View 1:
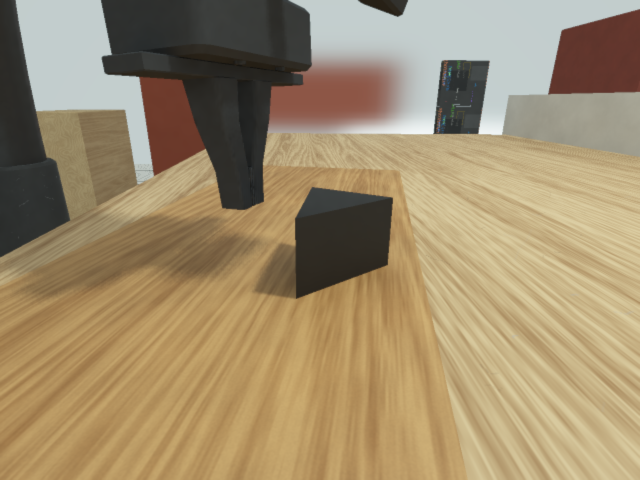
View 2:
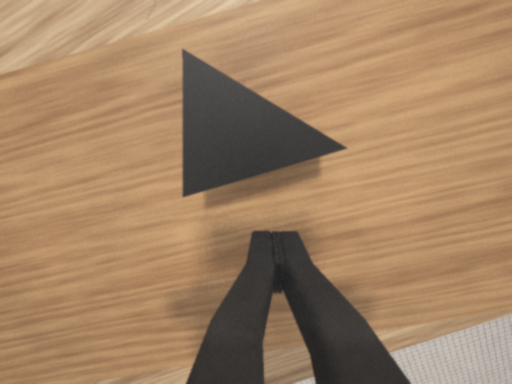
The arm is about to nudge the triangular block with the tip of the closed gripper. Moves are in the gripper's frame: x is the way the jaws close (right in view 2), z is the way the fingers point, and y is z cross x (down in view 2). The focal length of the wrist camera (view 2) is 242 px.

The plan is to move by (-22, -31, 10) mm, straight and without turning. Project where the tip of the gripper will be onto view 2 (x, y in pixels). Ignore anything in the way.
(224, 167)

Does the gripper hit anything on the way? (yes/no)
yes
